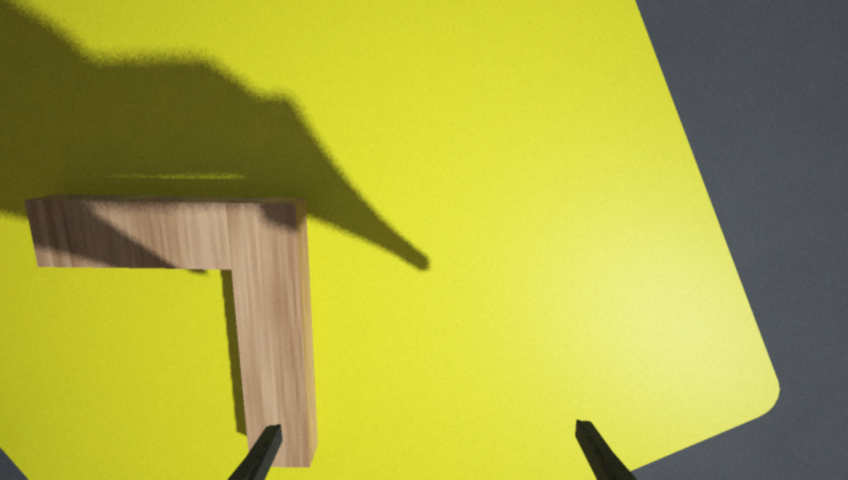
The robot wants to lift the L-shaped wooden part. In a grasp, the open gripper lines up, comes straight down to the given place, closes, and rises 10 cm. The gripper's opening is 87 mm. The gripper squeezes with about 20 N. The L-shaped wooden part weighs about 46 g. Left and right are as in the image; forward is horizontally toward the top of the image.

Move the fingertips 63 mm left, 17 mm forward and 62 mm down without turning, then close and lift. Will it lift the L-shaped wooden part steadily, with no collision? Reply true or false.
true

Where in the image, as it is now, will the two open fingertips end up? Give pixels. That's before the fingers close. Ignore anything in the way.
(177, 301) and (381, 297)

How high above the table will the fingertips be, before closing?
3 mm

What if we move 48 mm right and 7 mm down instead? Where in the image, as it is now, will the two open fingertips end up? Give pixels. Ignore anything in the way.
(443, 417) and (722, 413)

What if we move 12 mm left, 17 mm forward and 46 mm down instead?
(285, 316) and (508, 313)
